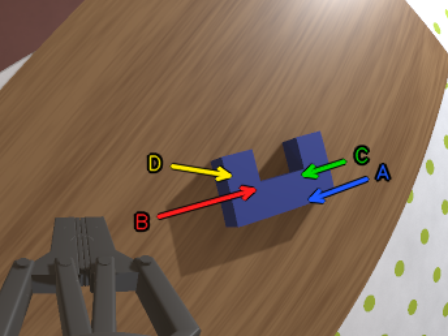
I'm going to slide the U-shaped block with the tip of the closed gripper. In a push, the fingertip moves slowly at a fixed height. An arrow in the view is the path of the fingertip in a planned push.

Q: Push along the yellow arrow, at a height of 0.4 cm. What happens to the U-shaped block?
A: It slides along with almost no turn.
